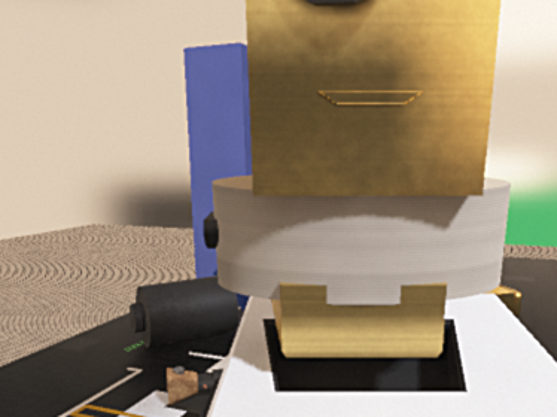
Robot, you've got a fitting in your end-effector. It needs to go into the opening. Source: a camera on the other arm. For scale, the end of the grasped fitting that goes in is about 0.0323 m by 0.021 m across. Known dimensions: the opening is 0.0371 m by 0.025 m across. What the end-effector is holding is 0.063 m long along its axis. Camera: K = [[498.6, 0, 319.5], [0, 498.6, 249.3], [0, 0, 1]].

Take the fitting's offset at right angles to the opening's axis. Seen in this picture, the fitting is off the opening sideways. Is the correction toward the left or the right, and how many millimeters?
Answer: Toward the right, 1.3 mm
